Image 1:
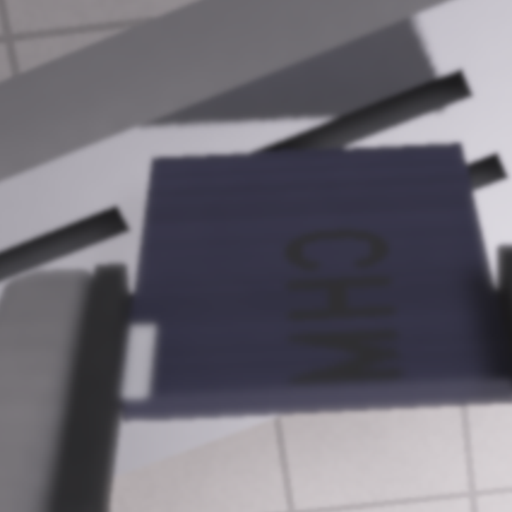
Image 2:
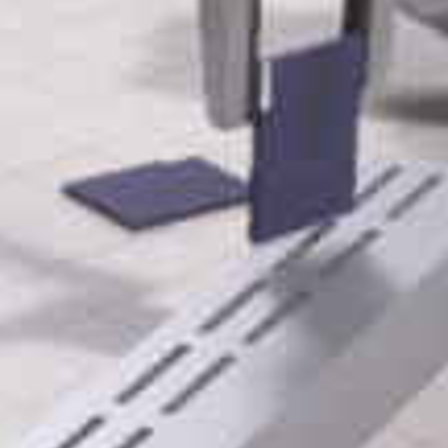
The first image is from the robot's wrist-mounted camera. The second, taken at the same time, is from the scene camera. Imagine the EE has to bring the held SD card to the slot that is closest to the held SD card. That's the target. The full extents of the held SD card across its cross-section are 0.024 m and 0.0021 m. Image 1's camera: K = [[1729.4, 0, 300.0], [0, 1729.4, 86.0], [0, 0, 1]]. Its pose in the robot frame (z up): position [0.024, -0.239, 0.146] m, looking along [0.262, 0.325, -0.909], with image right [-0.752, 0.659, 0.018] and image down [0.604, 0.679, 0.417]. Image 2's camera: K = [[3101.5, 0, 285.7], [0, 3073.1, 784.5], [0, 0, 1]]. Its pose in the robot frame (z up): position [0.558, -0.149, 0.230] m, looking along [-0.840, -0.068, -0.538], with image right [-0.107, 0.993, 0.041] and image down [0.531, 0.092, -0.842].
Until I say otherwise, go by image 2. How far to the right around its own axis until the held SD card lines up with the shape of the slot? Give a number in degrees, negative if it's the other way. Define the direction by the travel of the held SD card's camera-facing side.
21

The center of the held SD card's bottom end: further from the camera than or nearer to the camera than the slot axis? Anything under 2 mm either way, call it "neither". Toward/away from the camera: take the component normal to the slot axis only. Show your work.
Image 2: leading end at (301, 228), slot at (305, 245)
Image 1: leading end at (307, 160), slot at (323, 138)
Let g be the gap along the axis, d the offset away from image 2's camera, and s the offset to the right in image 2
s ≈ -0.9 mm
In image 2 it looks 2.8 mm out along the axis: 0.92 g + 0.38 d = 2.8
In image 1 it looks 1.6 mm out along the axis: 0.45 g - 0.6 d + 0.66 s = 1.6
Solving: g = 3.5 mm, d = -1.0 mm
So: neither

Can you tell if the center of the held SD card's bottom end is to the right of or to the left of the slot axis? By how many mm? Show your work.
Leading end at (301, 228), slot at (305, 245)
Gap along the axis ≈ 3.5 mm
Pushed straight in, it lands at (300, 247)
Its miss has a component of 5.3 px to the left
Scale that way ≈ 5.84 px/mm
Offset = 5.3 / 5.84 = 0.9 mm
So: left, 0.9 mm
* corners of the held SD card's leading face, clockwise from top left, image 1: (151, 156), (461, 140), (461, 164), (153, 180)
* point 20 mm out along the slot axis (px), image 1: (332, 267)
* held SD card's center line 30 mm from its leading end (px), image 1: (317, 381)
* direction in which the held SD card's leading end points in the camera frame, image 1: [-0.02, -0.42, 0.91]
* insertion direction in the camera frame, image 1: [-0.02, -0.42, 0.91]
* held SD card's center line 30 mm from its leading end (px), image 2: (309, 59)
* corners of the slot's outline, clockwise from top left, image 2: (269, 268), (327, 219), (341, 222), (283, 271)
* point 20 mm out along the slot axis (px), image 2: (311, 134)
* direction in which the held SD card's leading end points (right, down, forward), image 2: [-0.04, 0.84, 0.54]
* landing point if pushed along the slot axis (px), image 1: (306, 140)
